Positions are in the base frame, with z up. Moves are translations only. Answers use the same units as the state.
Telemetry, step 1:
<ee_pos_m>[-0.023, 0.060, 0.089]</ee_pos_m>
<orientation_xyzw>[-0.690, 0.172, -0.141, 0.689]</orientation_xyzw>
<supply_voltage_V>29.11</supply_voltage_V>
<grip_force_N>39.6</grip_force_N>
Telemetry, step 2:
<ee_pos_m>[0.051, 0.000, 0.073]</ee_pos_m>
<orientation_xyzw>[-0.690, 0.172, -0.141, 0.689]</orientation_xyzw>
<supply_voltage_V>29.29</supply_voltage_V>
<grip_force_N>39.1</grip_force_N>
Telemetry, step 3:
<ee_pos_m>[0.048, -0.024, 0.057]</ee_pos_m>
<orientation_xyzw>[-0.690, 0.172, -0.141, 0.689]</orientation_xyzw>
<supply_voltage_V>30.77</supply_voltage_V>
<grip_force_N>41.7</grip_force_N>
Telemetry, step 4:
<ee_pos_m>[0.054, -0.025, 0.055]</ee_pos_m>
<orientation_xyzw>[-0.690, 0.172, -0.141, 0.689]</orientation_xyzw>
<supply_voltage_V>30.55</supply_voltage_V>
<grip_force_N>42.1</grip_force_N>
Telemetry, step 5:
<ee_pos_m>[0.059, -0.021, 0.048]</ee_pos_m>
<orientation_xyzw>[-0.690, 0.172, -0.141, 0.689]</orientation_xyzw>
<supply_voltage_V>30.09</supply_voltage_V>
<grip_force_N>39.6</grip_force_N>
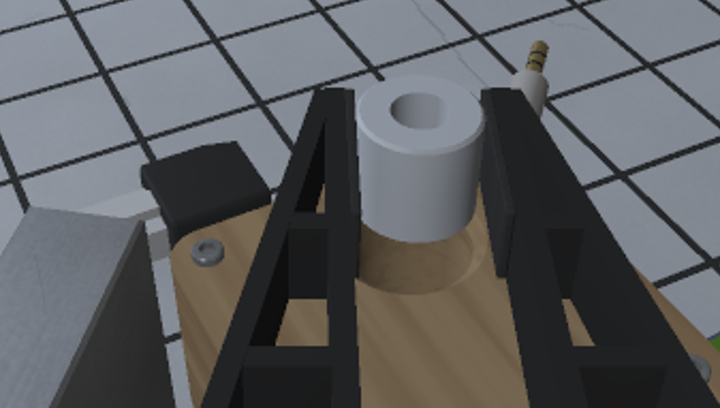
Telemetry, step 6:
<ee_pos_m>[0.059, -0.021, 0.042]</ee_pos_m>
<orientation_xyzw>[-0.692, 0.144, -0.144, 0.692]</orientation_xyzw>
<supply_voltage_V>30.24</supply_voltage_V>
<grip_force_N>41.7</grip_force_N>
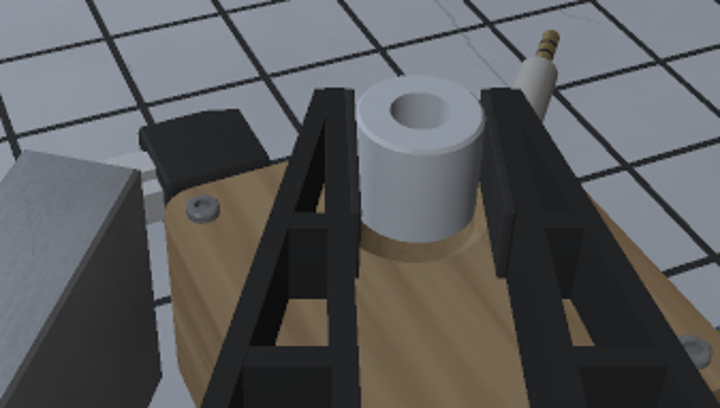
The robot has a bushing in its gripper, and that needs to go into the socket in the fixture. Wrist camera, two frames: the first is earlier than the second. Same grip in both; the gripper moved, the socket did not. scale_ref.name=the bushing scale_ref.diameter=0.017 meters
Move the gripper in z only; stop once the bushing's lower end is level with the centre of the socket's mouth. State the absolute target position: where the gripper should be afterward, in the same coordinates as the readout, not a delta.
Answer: [0.059, -0.021, 0.040]
